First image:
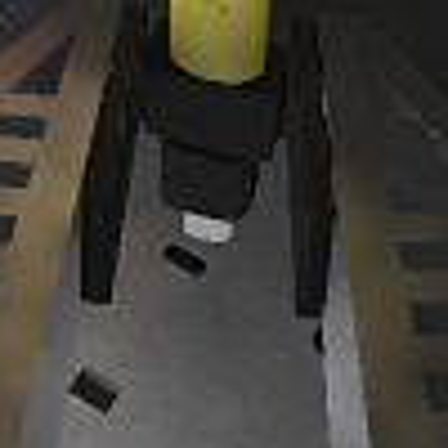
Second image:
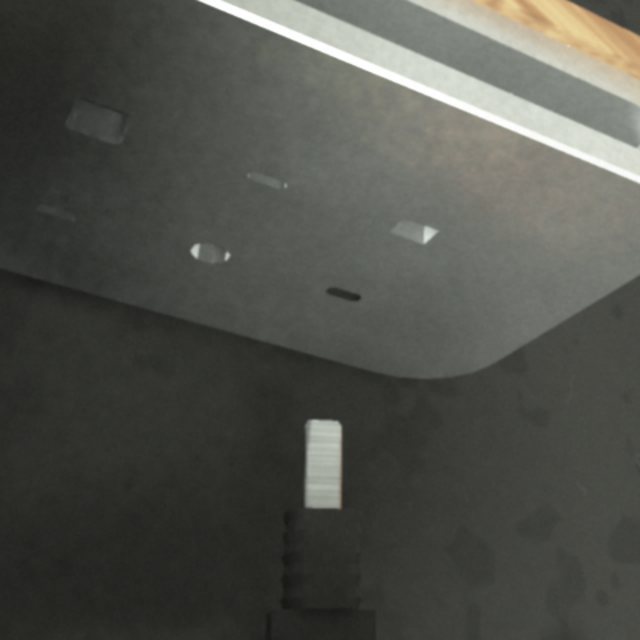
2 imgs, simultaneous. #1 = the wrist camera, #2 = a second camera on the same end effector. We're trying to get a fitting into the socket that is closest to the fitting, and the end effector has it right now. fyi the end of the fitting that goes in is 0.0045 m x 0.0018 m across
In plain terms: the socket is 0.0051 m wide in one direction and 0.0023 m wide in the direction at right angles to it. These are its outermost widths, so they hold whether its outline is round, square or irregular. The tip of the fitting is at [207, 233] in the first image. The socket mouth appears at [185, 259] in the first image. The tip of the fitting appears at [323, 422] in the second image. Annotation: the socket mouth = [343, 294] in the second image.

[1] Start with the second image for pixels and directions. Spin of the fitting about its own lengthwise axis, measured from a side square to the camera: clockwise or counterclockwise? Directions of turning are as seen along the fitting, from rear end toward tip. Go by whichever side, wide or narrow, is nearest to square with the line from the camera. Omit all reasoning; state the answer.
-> clockwise
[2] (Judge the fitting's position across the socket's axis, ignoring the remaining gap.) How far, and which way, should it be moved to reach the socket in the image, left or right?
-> 1 mm right
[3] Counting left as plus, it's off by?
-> 1 mm
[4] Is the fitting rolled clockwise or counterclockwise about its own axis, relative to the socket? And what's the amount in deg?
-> 15 deg counterclockwise
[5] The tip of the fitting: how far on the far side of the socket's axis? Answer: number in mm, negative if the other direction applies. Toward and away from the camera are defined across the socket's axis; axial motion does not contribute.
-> -4
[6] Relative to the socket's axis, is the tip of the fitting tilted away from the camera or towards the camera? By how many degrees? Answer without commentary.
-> 6 deg towards
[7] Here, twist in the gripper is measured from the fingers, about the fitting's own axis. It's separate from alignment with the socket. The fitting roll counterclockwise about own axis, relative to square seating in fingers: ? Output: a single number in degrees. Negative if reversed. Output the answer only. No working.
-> -12
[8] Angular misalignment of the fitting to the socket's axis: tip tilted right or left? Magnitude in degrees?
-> 5 deg left
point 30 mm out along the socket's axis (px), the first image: [211, 155]
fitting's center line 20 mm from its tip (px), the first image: [212, 131]
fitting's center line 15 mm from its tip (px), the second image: [321, 552]
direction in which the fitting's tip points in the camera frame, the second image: [-0.02, -0.90, 0.43]
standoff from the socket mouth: 20 mm
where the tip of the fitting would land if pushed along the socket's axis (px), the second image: [337, 279]
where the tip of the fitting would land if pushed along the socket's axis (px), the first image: [189, 293]
